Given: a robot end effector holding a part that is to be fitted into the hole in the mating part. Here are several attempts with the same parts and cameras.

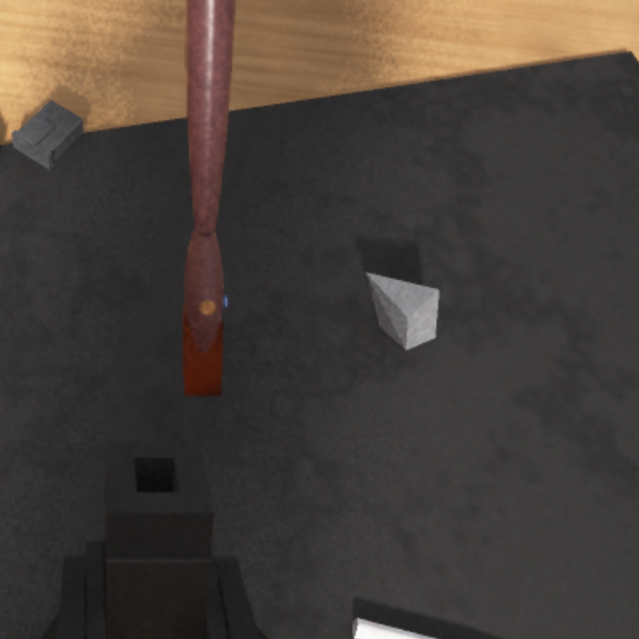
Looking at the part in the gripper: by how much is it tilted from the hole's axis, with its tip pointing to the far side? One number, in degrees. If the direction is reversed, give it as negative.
1
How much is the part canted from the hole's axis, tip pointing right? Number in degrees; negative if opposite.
2
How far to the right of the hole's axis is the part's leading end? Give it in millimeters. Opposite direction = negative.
4.3
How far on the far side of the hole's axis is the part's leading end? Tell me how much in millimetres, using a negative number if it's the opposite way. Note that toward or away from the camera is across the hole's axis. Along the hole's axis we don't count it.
3.4

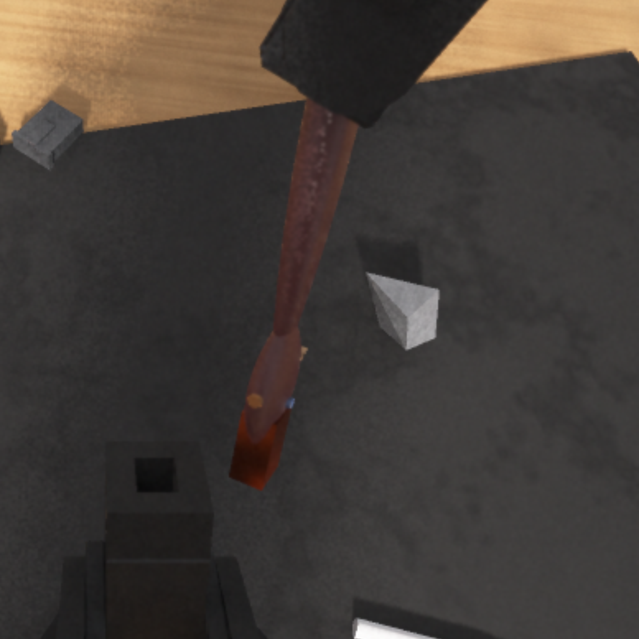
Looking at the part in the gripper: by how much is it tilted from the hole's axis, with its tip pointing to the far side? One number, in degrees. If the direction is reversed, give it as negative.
-2
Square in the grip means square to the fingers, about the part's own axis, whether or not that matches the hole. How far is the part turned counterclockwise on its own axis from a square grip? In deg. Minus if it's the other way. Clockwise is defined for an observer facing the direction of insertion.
-20
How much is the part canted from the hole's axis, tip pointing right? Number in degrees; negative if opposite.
-5
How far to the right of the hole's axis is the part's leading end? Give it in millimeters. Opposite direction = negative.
10.3

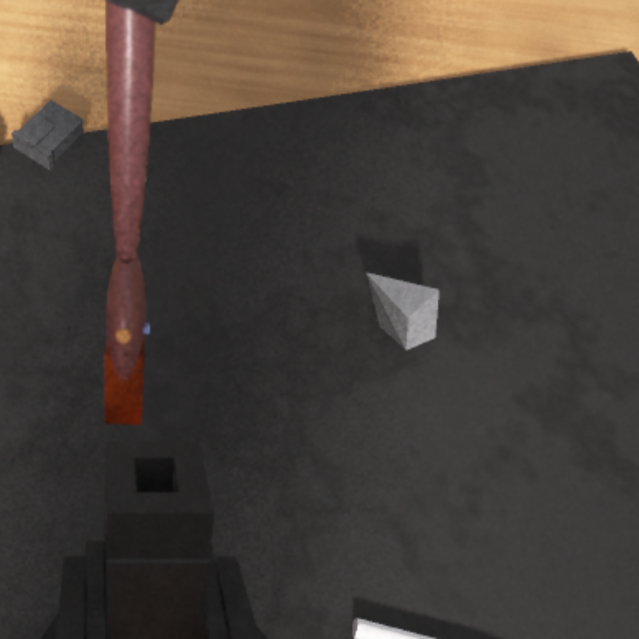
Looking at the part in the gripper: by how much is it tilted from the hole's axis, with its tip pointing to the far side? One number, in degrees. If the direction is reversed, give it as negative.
0
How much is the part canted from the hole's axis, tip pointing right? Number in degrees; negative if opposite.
0
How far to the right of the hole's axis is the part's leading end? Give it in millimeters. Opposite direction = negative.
-3.6
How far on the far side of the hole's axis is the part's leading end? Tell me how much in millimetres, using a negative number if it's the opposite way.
-0.5

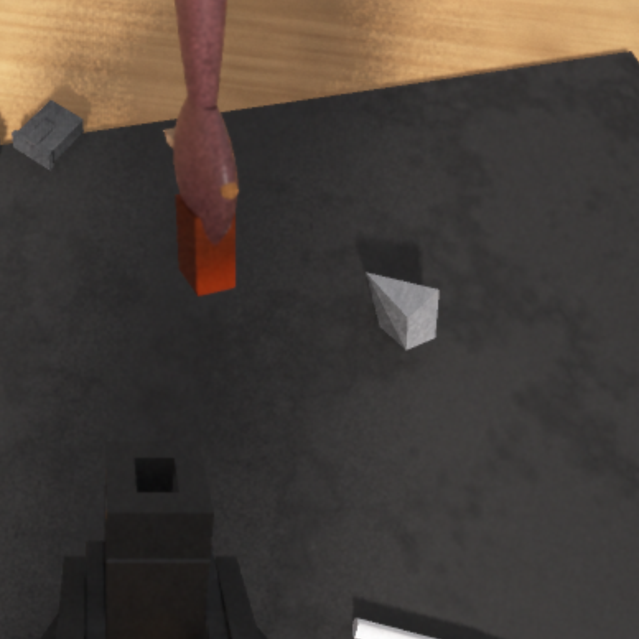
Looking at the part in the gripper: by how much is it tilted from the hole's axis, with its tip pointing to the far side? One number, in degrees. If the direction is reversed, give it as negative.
9
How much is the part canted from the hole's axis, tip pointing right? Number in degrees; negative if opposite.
5
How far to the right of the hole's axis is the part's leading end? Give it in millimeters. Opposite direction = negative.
4.0
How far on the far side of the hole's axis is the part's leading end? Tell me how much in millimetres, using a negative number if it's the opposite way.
0.5

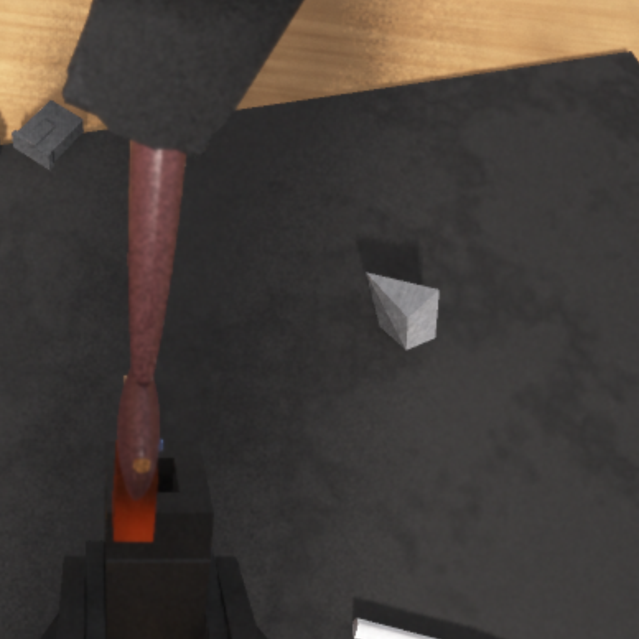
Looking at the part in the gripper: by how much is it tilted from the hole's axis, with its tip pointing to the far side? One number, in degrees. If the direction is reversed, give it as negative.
1
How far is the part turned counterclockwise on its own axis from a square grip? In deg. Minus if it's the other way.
0
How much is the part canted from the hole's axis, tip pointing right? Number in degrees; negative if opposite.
-2
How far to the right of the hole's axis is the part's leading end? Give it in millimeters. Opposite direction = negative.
-2.3
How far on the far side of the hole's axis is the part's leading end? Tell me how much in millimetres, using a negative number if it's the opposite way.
-8.2

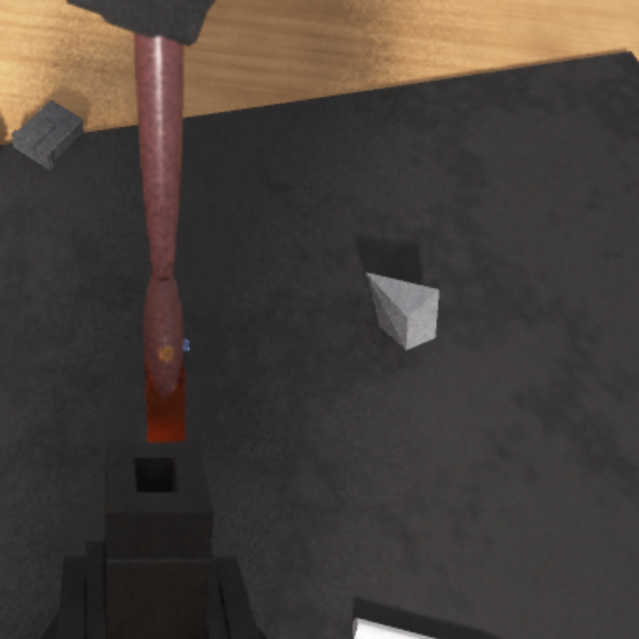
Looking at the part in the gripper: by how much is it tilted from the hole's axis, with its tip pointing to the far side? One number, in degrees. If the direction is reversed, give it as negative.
-1
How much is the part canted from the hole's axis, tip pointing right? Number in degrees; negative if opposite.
3
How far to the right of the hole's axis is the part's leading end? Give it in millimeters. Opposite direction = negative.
0.8
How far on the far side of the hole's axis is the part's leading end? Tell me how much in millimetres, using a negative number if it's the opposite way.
-1.0

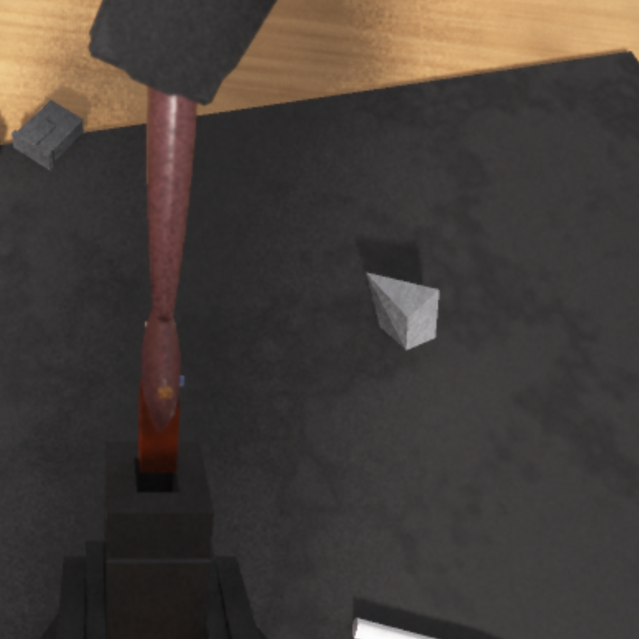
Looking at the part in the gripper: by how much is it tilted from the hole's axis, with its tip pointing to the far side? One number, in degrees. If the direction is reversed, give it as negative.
0
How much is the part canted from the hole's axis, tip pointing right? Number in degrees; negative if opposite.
0
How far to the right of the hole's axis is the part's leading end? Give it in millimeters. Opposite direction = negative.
0.0
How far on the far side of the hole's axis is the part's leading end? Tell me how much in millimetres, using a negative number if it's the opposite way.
0.0

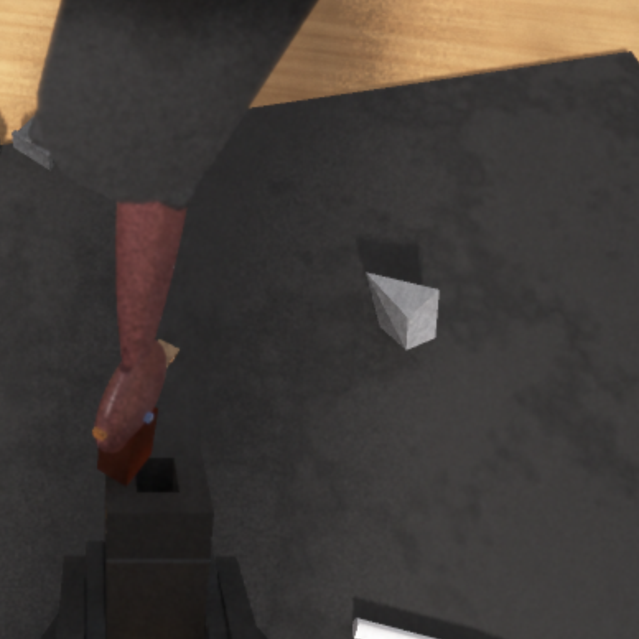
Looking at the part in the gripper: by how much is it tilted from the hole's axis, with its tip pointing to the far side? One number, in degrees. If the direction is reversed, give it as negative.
19
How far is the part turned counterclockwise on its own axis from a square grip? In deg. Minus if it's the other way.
-23
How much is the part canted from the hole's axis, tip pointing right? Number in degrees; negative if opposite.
-3
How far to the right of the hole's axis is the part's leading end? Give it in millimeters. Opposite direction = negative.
-3.4
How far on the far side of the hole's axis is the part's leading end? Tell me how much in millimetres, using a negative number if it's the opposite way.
0.3
